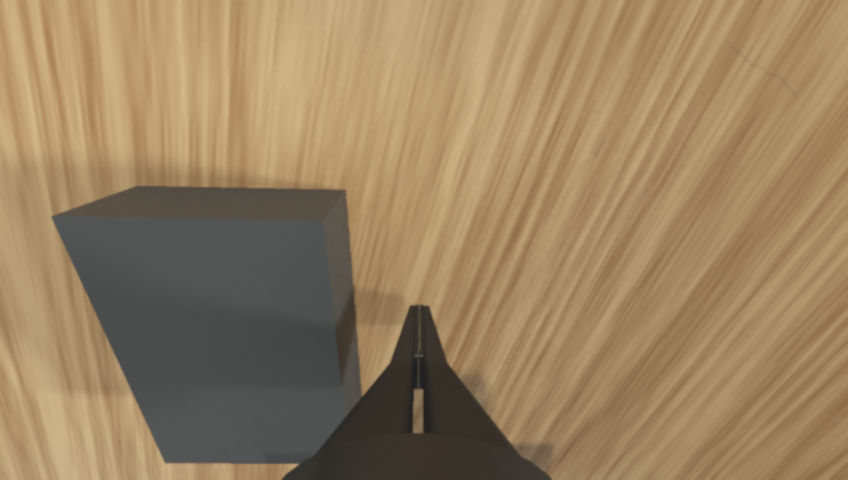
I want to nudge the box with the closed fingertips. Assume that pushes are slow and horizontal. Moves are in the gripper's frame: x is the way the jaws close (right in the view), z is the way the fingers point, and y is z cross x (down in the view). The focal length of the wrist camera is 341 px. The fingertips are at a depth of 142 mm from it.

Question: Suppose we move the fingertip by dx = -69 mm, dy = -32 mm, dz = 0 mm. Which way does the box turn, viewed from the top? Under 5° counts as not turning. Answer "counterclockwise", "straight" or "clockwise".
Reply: counterclockwise

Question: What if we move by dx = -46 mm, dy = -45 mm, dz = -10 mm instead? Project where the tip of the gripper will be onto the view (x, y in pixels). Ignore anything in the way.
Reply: [281, 225]
